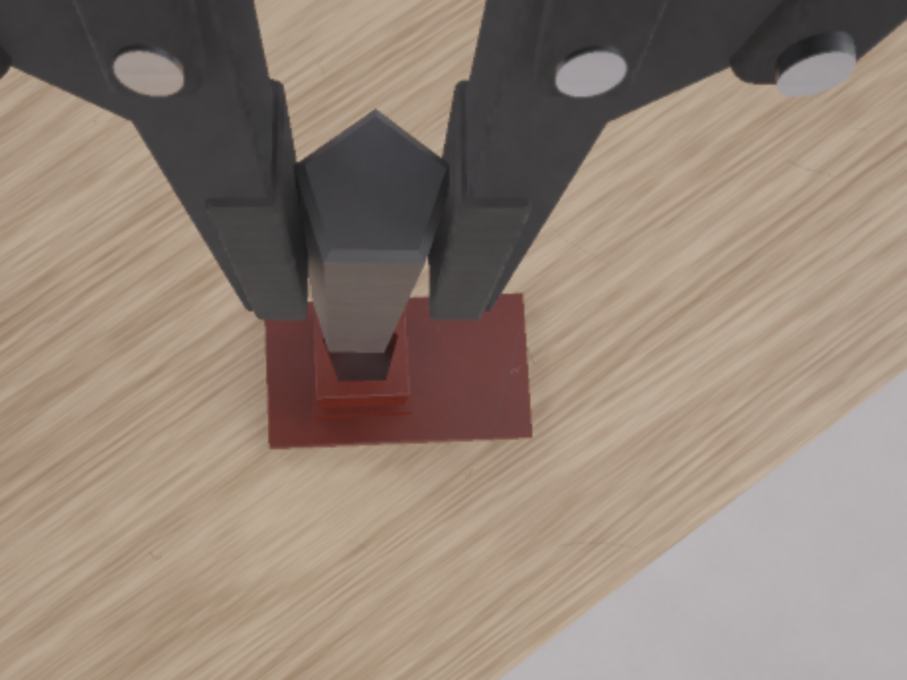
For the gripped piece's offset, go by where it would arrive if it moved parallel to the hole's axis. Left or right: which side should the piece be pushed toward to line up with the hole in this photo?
right
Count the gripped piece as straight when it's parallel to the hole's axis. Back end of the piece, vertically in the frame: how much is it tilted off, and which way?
4°, down
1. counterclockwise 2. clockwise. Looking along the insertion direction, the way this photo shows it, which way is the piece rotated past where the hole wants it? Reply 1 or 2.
2
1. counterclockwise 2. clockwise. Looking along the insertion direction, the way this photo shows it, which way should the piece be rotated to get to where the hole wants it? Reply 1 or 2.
1
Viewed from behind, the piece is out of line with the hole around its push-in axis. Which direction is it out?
Clockwise
